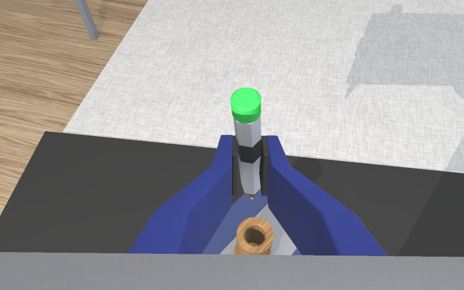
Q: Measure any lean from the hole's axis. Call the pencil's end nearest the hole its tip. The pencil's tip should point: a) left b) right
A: a

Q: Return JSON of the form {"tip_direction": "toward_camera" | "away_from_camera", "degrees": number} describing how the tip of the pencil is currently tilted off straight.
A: {"tip_direction": "away_from_camera", "degrees": 2.8}

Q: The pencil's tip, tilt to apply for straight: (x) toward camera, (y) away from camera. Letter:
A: x

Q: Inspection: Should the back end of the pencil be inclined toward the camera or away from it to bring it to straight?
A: The back end should be inclined 2.8° away from the camera.

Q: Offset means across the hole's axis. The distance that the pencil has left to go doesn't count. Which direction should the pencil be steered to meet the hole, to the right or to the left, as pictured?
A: It should be steered to the right.
